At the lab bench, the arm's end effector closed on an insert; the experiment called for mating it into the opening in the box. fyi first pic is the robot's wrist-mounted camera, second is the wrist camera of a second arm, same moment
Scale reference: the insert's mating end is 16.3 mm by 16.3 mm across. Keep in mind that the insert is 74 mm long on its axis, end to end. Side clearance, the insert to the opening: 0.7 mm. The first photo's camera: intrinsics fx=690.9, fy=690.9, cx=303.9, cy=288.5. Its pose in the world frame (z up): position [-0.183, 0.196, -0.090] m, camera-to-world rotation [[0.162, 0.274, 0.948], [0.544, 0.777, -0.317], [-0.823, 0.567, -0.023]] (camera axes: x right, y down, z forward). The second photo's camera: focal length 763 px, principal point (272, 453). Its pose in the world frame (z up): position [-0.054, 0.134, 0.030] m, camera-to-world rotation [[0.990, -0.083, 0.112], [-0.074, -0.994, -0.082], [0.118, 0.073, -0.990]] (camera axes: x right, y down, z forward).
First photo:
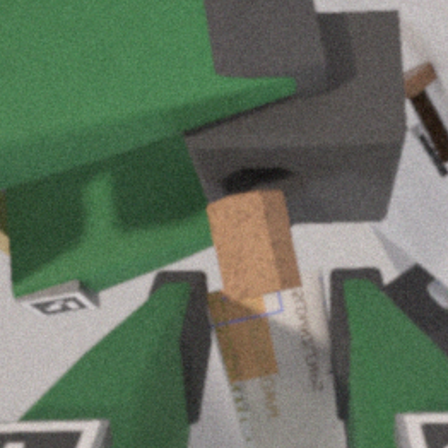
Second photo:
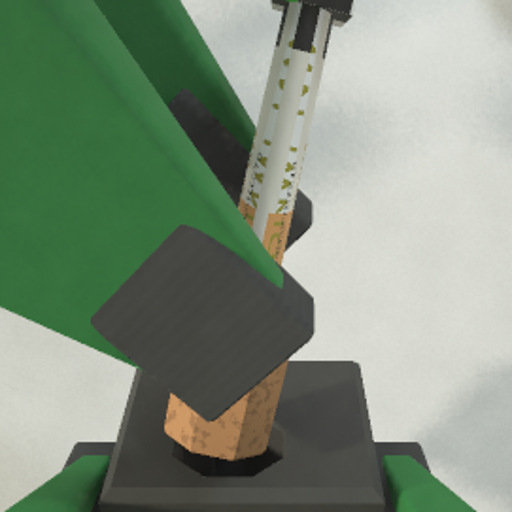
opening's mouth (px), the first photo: (264, 187)
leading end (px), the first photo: (245, 201)
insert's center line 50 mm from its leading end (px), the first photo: (293, 430)
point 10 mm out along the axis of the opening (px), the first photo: (264, 229)
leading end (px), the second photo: (215, 435)
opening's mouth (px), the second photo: (231, 441)
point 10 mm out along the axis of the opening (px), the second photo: (229, 391)
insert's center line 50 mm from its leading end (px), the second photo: (288, 104)
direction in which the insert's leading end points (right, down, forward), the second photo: [-0.23, 0.88, 0.43]
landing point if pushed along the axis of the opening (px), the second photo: (216, 455)
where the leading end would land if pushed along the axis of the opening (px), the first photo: (245, 183)
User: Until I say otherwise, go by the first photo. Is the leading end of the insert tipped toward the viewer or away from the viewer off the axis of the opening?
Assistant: toward
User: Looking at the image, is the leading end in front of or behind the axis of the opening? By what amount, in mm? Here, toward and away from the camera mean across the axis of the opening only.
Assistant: in front, 2 mm
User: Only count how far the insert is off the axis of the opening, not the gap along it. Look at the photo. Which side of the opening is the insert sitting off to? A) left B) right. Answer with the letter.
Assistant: A
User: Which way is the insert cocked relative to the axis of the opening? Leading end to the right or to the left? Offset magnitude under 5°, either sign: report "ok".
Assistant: left
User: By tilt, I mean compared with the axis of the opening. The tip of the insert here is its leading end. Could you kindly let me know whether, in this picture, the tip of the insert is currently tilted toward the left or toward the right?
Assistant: The tip is tilted toward the left.
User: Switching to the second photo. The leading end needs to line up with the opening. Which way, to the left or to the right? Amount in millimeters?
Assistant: right, 2 mm
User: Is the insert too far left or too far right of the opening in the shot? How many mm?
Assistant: Left, 2 mm
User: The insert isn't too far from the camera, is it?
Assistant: No, it isn't.
